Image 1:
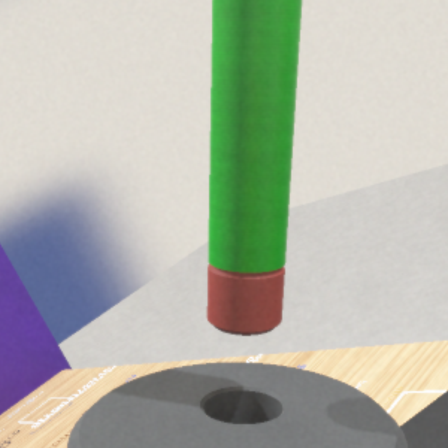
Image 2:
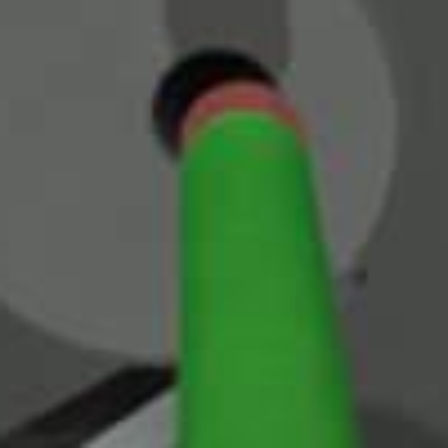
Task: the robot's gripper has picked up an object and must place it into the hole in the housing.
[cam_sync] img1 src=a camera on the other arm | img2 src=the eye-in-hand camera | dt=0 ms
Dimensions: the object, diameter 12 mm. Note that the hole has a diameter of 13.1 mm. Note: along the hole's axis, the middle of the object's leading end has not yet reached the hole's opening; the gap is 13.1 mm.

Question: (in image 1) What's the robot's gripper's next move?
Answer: Move the object 0.0024 m toward the viewer. Then push it straight in.
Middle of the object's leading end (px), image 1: [244, 324]
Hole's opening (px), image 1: [242, 404]
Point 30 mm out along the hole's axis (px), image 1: [244, 221]
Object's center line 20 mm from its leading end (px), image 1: [249, 198]
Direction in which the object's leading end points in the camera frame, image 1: [-0.02, 0.91, 0.41]
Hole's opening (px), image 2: [217, 114]
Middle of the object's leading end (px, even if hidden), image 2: [243, 139]
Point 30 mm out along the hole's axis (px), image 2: [226, 204]
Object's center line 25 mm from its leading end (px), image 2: [250, 233]
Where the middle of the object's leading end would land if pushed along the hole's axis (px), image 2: [238, 103]
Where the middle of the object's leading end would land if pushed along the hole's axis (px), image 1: [243, 398]
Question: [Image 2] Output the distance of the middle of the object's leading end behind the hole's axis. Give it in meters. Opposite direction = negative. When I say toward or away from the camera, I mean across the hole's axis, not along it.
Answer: -0.0008
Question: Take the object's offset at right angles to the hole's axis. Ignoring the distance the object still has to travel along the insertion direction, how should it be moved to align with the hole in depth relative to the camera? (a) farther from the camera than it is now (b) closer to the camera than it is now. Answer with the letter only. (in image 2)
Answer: a
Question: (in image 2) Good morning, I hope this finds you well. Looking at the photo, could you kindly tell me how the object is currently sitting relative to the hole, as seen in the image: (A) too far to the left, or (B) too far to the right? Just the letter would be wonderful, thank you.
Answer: B
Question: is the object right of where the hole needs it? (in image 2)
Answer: yes
